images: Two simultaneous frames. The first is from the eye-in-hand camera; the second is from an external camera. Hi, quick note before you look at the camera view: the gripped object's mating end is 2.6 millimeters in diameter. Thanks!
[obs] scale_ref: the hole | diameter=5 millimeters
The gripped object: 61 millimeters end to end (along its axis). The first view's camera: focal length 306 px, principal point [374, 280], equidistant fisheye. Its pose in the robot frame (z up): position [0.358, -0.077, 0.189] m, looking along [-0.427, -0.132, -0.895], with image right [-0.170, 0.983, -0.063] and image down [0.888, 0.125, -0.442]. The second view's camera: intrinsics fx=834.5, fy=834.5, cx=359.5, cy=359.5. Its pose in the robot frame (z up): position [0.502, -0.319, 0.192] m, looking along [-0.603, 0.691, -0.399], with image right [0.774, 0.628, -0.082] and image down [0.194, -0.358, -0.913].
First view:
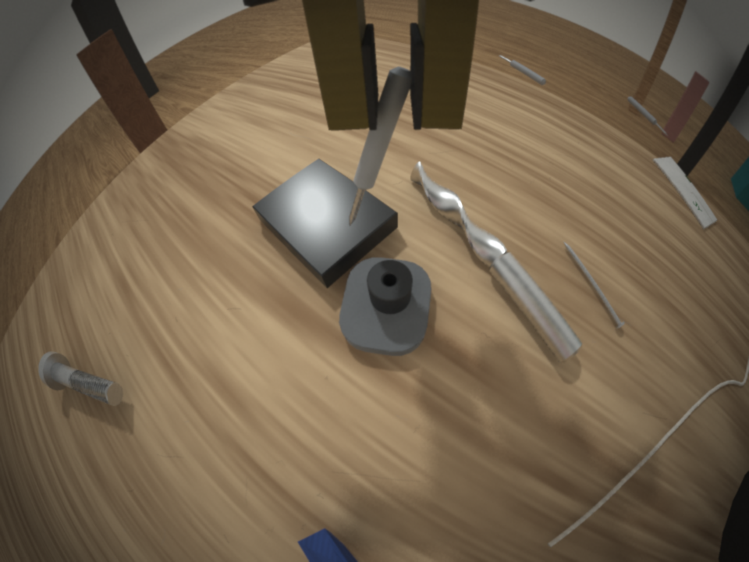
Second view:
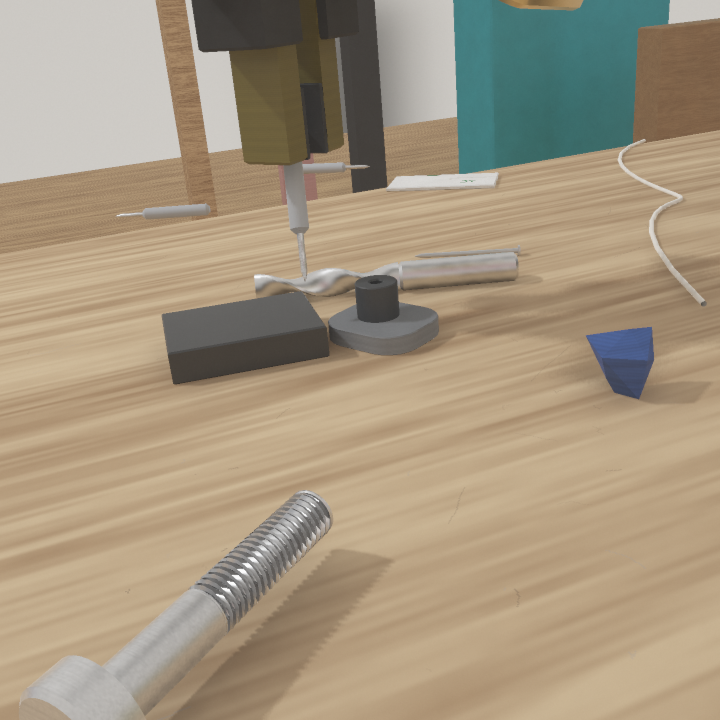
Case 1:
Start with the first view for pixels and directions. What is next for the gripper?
Swing the gripped object's tail end 21.9 degrees left and 11.3 degrees closer to the camera, pivoting on its lower end. Shift the gripped object 12 mm right and 24 mm closer to the camera. Then push it straight in.
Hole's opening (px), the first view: [389, 279]
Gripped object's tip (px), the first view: [349, 225]
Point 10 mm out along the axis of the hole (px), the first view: [389, 265]
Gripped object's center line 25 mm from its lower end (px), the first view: [367, 170]
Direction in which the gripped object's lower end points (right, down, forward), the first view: [-0.29, 0.62, 0.73]
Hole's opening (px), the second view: [375, 281]
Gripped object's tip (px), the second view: [305, 281]
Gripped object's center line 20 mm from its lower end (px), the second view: [299, 228]
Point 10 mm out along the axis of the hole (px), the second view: [373, 255]
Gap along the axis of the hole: 3 mm
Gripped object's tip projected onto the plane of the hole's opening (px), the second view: [306, 288]
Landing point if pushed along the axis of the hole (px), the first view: [350, 229]

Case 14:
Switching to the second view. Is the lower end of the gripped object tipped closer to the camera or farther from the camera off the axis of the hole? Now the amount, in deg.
24.6 degrees closer

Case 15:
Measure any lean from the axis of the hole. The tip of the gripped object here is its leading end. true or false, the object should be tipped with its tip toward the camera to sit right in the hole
false

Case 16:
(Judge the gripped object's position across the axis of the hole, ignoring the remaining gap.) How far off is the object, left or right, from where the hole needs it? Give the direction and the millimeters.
26 mm left

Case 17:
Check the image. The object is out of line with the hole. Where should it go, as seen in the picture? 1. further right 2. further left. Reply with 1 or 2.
1
